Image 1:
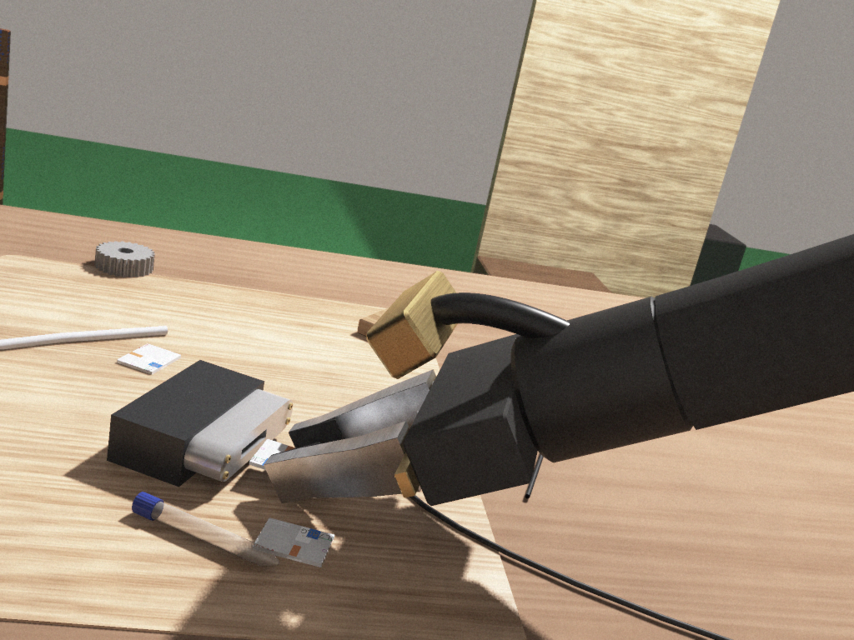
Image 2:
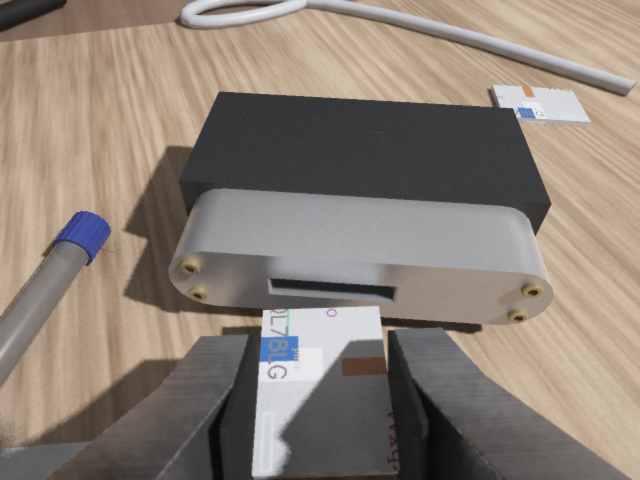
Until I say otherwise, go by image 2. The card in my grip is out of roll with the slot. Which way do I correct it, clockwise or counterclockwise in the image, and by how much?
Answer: Clockwise, by 2.2°.

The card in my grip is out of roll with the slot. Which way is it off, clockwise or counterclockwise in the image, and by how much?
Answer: Counterclockwise, by 2.2°.

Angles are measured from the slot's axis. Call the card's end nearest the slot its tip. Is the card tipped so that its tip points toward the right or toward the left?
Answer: Its tip points toward the left.

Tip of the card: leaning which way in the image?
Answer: Left

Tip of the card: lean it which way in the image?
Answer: Right

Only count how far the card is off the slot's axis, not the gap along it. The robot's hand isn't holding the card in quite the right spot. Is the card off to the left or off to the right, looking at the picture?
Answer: It's off to the left.

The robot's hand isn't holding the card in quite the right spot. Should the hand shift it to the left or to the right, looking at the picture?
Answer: It should shift it to the right.

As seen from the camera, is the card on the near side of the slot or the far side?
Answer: far

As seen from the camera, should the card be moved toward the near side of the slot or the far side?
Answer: near

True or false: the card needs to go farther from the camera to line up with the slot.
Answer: False

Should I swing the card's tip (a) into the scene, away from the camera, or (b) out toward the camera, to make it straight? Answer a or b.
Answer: a
